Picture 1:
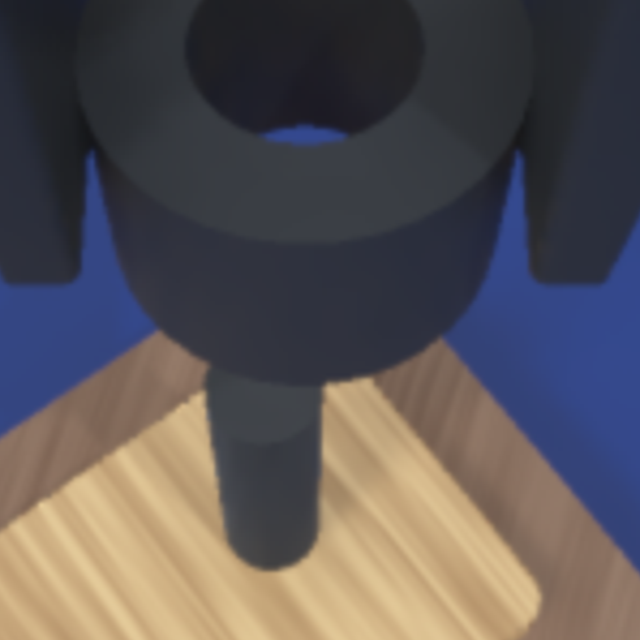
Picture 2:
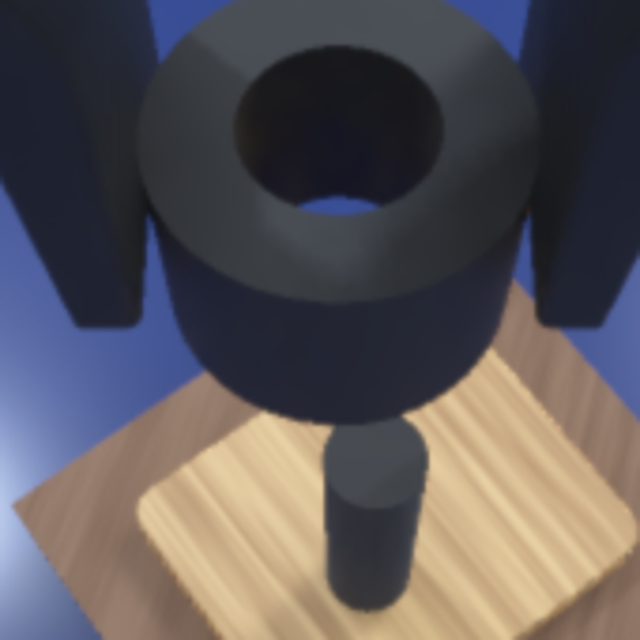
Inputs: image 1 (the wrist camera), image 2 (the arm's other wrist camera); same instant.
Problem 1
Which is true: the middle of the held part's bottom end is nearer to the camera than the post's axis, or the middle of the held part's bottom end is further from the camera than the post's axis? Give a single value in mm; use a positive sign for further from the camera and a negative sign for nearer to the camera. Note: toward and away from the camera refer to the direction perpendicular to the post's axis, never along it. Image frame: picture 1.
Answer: -2.0
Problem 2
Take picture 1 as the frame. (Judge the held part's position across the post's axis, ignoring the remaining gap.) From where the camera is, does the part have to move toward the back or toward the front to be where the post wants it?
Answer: back
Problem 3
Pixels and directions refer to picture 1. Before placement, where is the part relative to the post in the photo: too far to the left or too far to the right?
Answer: It's too far to the right.
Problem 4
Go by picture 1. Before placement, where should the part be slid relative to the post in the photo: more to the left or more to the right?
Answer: It should be slid more to the left.
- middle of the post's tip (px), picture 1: (263, 387)
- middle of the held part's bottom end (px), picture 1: (304, 211)
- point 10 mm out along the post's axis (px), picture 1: (260, 342)
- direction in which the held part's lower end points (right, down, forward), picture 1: [0.00, 0.30, 0.96]
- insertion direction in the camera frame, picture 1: [0.00, 0.30, 0.96]
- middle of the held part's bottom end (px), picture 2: (338, 272)
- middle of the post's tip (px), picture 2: (375, 458)
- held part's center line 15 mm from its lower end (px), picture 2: (338, 170)
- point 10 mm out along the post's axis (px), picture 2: (378, 421)
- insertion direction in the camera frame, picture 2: [0.00, 0.30, 0.96]
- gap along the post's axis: 36.6 mm
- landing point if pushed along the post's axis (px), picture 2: (338, 441)
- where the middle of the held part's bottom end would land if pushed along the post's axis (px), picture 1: (304, 406)
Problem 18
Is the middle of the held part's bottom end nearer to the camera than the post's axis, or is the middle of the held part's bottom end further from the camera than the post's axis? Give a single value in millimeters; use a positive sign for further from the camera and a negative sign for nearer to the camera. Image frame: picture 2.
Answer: +1.8
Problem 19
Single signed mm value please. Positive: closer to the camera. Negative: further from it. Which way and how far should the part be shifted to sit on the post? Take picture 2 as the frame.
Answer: 1.8
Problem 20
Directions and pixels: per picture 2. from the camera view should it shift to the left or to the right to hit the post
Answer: to the right
